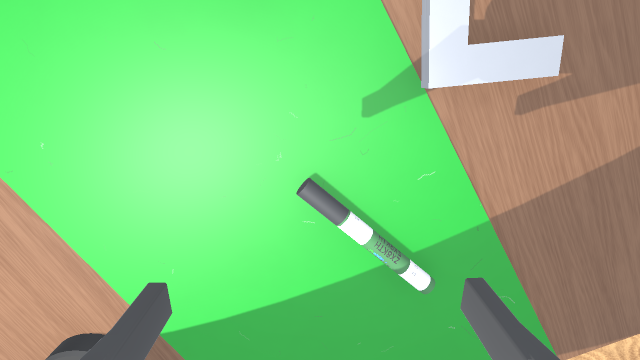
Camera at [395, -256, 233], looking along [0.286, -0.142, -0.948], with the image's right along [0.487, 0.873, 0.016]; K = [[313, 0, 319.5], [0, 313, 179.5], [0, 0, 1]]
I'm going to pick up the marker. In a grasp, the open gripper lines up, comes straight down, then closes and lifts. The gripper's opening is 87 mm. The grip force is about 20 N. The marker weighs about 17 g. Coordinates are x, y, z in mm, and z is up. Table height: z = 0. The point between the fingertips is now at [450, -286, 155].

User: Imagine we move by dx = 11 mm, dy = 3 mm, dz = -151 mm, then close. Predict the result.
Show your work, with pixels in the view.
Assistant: Open fingertips: [268, 173] and [382, 172]
Their height above the table: 5 mm
Way in: clear.
The fingers overlap it by 8 mm from their tips.
They only catch its edge, so the first finger pushes it aside.
Answer: A finger catches its edge, and pushes it aside.
